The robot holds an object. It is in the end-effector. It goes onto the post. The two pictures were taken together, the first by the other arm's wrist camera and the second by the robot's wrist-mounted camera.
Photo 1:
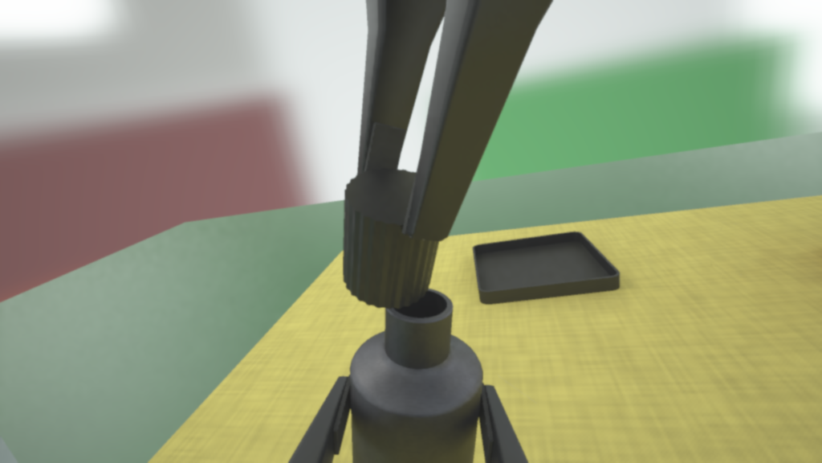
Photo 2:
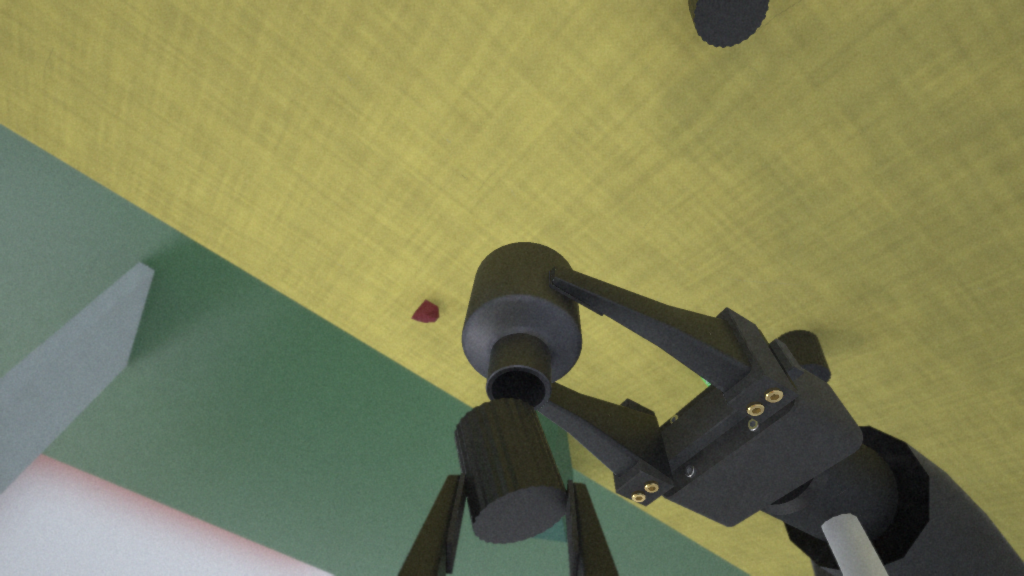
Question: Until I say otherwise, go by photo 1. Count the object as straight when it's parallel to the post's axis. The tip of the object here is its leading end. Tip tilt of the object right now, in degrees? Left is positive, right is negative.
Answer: +5°
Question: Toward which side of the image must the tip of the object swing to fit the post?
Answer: Right
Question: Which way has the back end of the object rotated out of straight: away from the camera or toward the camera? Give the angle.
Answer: Toward the camera, 18°
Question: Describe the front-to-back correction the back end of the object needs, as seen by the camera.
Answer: Leaning away from the camera
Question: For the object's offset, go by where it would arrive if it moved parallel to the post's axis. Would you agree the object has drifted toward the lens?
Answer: No
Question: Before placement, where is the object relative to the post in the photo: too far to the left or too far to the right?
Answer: It's too far to the left.
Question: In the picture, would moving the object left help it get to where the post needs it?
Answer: No
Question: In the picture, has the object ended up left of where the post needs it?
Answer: Yes
